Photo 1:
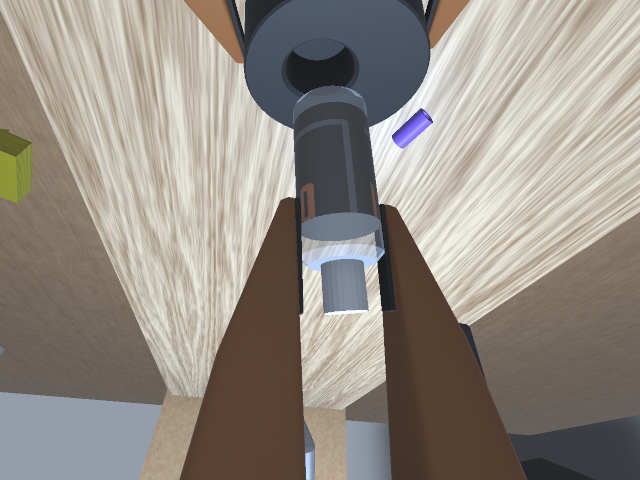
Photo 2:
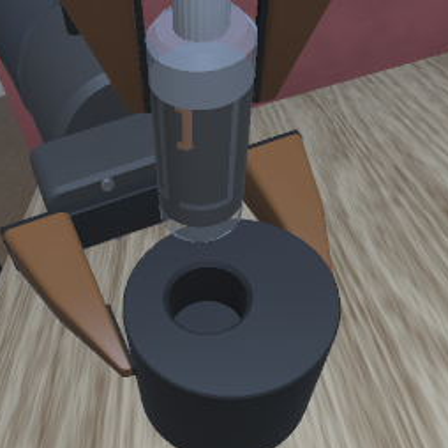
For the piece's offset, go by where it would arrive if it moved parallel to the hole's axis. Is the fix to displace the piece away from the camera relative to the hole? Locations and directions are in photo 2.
No

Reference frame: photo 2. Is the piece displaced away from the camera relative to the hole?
Yes

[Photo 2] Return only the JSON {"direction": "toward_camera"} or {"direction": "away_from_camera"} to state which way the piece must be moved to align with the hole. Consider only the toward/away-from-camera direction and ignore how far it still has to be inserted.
{"direction": "toward_camera"}

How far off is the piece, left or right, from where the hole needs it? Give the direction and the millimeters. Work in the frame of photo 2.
2.0 mm left
